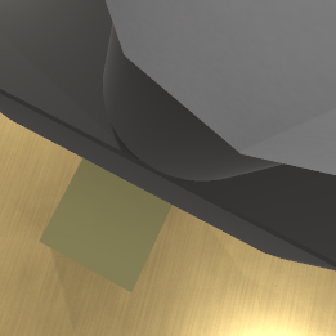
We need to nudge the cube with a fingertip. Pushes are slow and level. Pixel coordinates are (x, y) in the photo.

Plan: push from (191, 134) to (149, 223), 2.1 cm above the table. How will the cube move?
It slides, and turns clockwise by about 30° (seen from above).

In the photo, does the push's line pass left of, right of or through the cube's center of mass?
Right of it

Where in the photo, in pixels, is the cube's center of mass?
(105, 218)

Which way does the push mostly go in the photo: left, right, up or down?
down
